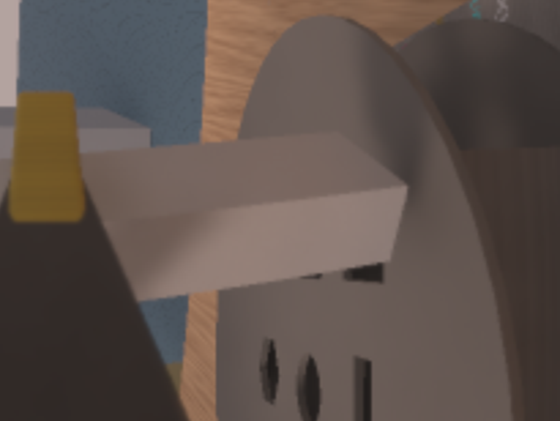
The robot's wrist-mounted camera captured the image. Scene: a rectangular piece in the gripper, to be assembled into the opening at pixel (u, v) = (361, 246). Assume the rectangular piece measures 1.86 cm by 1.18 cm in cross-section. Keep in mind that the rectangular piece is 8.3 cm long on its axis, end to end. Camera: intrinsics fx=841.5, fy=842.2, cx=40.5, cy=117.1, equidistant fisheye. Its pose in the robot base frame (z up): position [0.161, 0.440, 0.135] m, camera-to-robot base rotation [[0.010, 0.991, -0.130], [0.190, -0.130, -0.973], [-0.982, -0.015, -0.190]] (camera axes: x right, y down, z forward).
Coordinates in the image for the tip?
(370, 192)
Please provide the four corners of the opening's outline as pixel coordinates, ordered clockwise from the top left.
(340, 212), (381, 206), (384, 284), (342, 280)
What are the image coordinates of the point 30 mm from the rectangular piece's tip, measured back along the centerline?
(184, 215)
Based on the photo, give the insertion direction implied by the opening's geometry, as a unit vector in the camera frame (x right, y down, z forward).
[1.00, -0.01, 0.01]
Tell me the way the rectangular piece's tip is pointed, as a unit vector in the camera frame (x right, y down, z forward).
[0.97, -0.07, 0.23]
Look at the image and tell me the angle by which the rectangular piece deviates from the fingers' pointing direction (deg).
76°
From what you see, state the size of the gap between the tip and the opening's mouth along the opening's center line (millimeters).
5 mm
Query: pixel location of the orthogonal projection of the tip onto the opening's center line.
(332, 247)
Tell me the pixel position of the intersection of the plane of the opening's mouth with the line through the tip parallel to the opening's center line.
(401, 191)
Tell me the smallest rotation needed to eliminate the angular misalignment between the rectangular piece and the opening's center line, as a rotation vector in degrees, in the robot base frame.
[12, -5, -1]
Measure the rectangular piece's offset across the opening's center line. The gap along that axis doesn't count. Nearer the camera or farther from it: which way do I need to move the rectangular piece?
Farther from it.
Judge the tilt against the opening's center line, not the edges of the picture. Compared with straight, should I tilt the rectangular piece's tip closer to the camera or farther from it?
Closer to the camera.
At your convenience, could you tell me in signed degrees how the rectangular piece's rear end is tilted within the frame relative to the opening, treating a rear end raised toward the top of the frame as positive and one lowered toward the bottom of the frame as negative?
-5°
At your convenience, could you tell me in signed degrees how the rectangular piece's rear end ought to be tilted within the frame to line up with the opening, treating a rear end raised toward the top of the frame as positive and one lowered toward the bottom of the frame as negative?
+5°
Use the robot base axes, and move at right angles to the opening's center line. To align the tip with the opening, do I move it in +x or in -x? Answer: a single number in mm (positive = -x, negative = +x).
-8
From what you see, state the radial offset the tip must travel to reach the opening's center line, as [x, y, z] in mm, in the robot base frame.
[8.3, -16.9, -3.2]
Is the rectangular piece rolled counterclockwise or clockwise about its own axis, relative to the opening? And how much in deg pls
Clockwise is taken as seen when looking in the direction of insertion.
clockwise, 32°
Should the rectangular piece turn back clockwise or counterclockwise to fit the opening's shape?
counterclockwise
